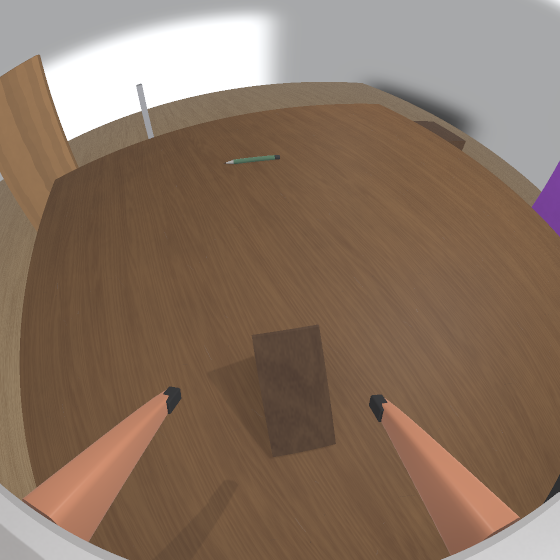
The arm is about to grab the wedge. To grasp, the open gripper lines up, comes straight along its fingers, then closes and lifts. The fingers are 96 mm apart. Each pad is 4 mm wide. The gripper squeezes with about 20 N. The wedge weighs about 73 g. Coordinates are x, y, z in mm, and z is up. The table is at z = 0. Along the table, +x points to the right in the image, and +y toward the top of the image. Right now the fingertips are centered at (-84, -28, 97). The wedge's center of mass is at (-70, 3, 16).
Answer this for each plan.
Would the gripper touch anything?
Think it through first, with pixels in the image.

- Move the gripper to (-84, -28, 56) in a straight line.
Path of the gripper's tip: (275, 402) to (274, 412)
Height above the table: 97 mm to 56 mm
Nothing is in the way.
Answer: No.
